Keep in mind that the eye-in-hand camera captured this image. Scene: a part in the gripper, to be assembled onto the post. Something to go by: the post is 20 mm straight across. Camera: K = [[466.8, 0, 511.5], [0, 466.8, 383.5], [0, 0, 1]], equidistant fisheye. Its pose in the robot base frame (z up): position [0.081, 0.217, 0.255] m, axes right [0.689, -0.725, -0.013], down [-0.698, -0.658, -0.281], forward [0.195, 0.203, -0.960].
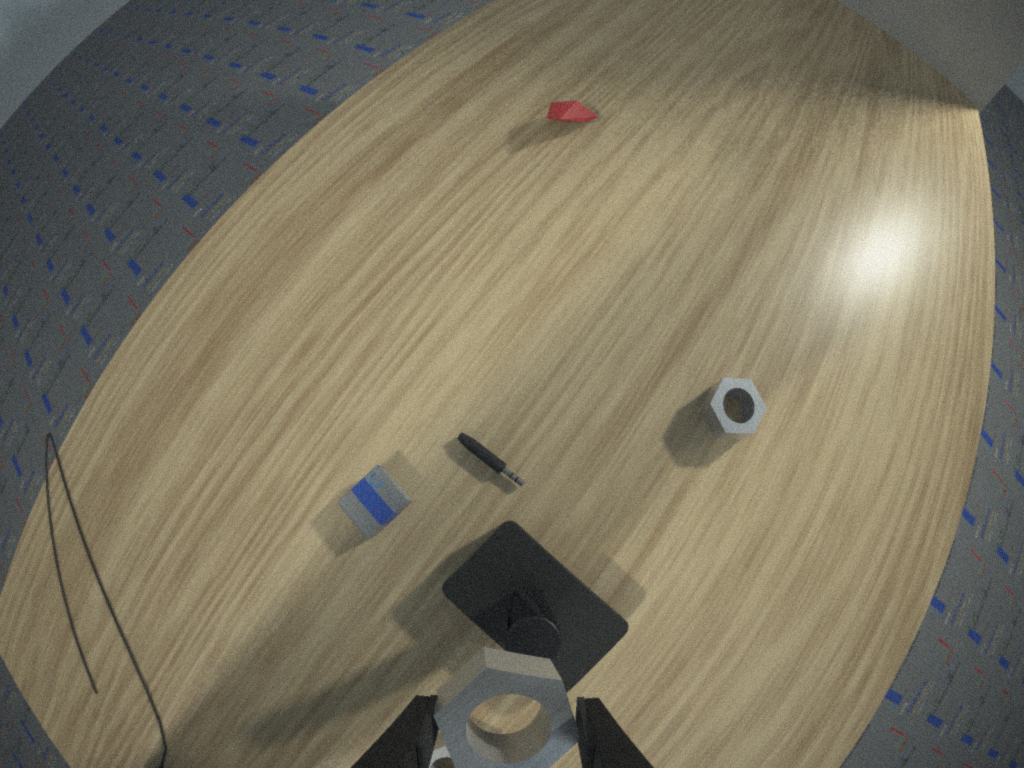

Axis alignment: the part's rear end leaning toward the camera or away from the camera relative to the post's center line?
Away

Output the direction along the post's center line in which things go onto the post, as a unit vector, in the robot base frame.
[0.00, 0.00, -1.00]

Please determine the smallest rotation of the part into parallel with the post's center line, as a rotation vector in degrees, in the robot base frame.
[-6, -3, 0]

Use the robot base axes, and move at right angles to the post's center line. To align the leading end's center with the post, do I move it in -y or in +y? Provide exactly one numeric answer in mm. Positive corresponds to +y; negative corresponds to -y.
-0.6

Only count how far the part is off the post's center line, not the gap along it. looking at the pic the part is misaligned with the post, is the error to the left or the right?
to the left

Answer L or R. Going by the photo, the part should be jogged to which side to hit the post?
R

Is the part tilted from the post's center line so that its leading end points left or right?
Left

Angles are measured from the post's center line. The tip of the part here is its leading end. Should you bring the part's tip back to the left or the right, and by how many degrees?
The right, 6°

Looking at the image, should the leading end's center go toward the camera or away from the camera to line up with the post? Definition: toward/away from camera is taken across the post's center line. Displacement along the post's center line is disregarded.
Toward

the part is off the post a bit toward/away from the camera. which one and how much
away, 8.7 mm

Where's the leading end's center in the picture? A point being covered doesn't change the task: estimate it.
(503, 703)

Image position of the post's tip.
(533, 642)

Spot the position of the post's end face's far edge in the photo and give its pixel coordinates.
(533, 666)

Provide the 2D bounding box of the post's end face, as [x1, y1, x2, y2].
[507, 618, 559, 666]

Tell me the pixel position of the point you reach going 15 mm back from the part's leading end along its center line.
(508, 726)

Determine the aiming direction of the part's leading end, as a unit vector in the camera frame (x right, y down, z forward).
[-0.10, 0.24, 0.96]

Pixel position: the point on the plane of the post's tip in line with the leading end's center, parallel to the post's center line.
(506, 665)

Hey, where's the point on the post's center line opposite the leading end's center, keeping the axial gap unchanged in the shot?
(537, 674)
